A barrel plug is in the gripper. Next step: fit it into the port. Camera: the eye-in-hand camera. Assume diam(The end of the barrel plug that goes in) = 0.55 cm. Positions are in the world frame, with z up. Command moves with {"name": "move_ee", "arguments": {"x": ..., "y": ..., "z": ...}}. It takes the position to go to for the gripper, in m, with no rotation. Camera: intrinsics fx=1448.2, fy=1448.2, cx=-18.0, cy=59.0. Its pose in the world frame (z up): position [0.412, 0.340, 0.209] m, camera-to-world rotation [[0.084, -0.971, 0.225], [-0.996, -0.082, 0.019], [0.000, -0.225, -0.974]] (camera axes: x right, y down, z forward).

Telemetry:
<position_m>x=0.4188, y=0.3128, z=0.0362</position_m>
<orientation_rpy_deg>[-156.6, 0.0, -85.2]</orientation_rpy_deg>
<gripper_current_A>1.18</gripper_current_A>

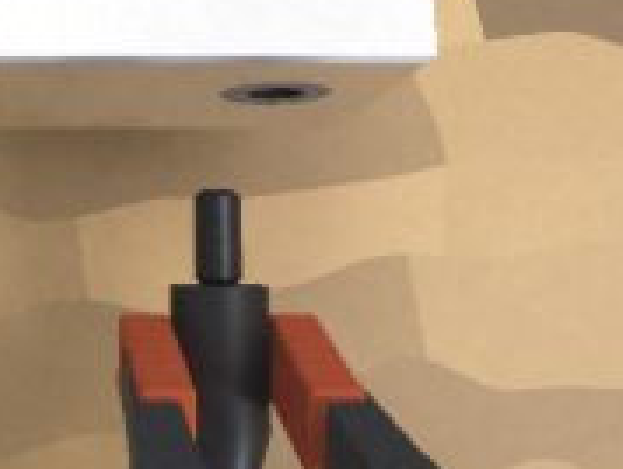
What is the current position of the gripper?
x=0.4188, y=0.3128, z=0.0362
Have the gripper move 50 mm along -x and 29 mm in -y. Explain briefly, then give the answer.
Now at x=0.4188, y=0.3128, z=0.0362
Move by x=-0.0500, y=-0.0290, z=0.0000
x: 0.4188 - 0.0500 = 0.3688
y: 0.3128 - 0.0290 = 0.2838
z: 0.0362 + 0.0000 = 0.0362
Answer: {"name": "move_ee", "arguments": {"x": 0.3688, "y": 0.2838, "z": 0.0362}}
